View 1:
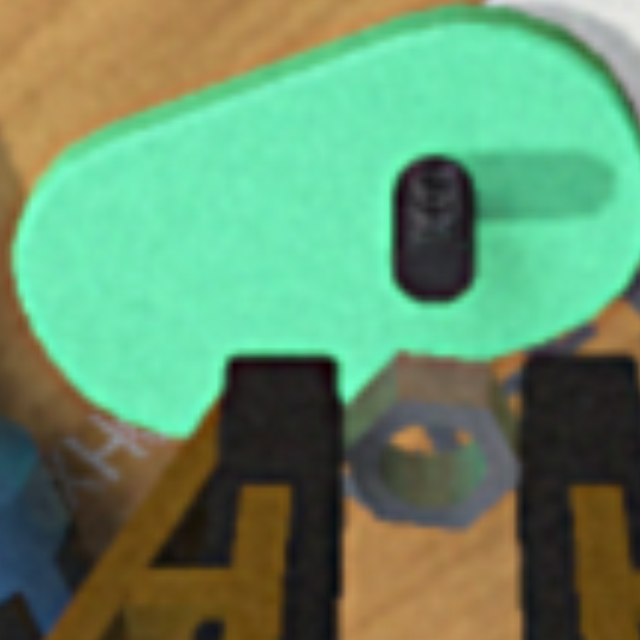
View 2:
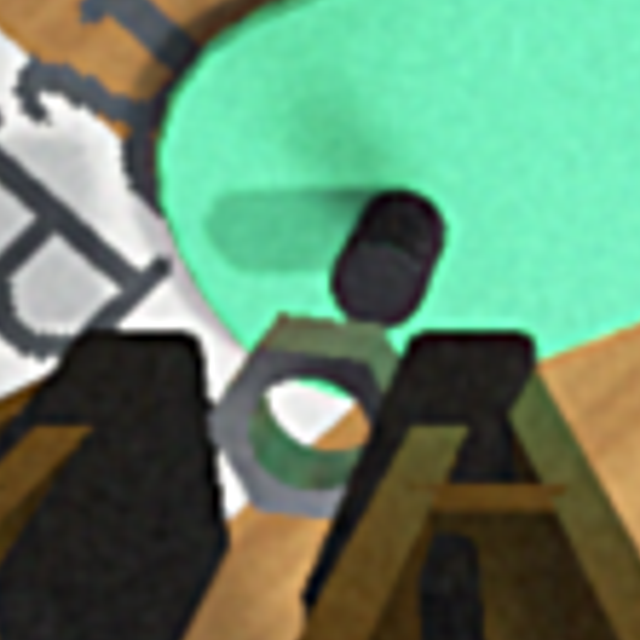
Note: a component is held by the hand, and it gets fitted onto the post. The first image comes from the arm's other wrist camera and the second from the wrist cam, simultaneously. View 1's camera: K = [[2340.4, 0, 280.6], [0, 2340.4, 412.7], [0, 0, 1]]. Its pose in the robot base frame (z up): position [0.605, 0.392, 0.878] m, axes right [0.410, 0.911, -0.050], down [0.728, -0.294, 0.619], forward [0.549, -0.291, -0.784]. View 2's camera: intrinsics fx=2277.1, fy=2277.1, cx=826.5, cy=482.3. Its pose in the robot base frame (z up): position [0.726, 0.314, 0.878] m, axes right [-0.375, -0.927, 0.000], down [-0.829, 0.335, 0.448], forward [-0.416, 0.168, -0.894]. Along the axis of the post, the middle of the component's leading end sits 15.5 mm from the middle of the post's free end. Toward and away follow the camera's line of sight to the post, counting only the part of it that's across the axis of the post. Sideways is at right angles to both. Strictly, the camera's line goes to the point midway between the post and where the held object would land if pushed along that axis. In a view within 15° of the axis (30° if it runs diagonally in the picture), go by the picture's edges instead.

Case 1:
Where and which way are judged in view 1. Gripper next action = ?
It's lined up and straight, so push it straight on.
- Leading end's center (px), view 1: [431, 414]
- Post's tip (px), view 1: [433, 272]
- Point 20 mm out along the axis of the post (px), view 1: [434, 462]
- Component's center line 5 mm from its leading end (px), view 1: [431, 465]
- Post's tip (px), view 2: [375, 288]
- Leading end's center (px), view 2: [328, 396]
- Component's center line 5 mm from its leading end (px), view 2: [310, 436]
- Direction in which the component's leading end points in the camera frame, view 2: [0.00, -0.45, 0.89]
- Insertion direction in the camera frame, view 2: [0.00, -0.45, 0.89]
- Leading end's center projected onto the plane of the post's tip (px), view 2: [378, 291]
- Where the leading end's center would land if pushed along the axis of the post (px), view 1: [431, 270]
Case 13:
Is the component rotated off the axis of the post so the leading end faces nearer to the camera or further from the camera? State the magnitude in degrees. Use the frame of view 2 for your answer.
0 degrees
